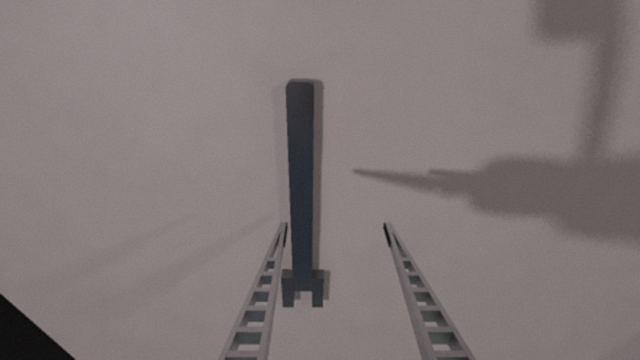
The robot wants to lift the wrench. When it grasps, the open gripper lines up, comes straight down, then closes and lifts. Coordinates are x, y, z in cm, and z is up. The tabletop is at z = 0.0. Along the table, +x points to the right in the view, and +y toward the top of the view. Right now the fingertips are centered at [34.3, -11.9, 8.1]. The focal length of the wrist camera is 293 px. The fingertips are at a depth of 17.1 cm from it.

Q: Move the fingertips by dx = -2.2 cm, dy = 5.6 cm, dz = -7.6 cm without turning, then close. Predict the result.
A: It swings in the fingers, since they grip too far from its center of mass.

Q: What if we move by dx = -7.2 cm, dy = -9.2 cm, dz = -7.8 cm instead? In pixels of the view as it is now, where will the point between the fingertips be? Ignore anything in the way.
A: [255, 249]

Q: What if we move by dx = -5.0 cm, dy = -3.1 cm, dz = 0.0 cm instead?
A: [254, 263]

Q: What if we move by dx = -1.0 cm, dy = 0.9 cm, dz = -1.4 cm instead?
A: [318, 198]

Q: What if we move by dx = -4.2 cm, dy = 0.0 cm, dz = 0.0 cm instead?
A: [264, 225]
